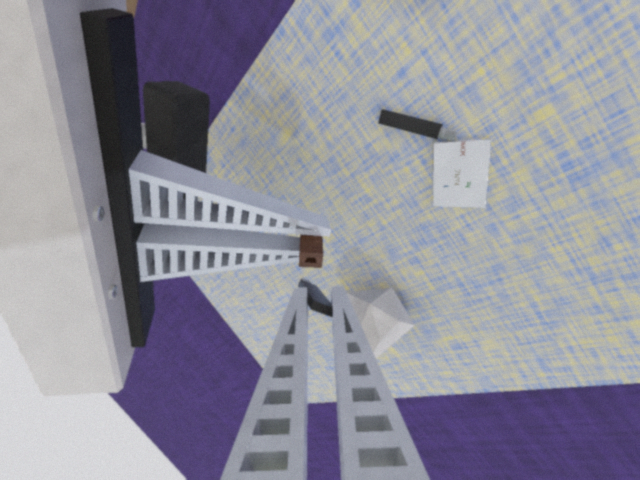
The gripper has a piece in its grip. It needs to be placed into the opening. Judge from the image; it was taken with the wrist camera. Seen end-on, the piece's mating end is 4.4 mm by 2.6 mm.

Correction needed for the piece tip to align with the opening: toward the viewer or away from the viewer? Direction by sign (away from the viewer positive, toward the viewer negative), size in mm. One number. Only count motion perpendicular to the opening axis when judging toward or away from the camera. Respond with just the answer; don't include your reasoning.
0.0

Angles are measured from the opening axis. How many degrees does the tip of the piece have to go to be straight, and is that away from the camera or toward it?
33.8°, toward the camera

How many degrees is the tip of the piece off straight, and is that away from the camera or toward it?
33.8°, away from the camera

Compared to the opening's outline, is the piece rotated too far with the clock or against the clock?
with

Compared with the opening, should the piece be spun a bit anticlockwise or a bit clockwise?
anticlockwise

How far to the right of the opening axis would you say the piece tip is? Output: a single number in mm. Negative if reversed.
-2.4

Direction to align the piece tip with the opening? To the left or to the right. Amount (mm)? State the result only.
2.4 mm right

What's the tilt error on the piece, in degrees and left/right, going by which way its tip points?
8.6° left
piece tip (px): [304, 281]
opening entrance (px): [310, 260]
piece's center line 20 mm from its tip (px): [313, 294]
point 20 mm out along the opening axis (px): [310, 296]
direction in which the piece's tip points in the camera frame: [-0.19, -0.08, 0.98]
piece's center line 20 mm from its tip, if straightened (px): [303, 324]
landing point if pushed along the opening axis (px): [305, 260]
